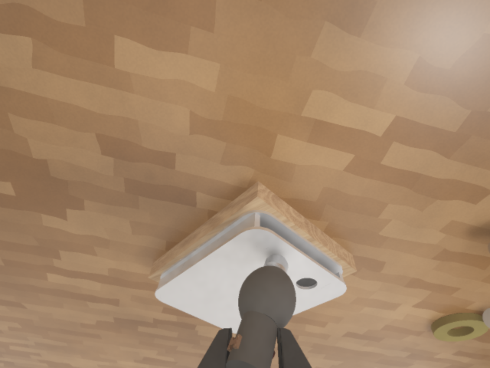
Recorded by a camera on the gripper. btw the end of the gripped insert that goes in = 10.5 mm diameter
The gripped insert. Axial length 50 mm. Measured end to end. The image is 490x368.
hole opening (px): (306, 283)
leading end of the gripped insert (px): (277, 261)
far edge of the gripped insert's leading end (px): (277, 268)
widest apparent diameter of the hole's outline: 22 px
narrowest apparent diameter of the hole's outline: 12 px
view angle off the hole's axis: 59°
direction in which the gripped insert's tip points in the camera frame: [0.26, -0.47, 0.84]
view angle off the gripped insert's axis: 44°
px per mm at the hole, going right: 2.0
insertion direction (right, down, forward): [0.04, -0.65, 0.76]
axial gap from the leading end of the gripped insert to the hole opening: 1.4 mm
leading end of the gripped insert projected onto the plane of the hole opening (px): (277, 258)
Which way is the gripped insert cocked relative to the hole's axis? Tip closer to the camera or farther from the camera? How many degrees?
farther, 13°
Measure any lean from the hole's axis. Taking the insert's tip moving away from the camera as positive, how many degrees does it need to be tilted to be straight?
-13°
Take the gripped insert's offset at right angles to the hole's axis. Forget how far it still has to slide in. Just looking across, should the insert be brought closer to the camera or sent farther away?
farther away
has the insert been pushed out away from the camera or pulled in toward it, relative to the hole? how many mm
pulled in toward the camera, 21.6 mm
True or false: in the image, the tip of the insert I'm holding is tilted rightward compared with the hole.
True
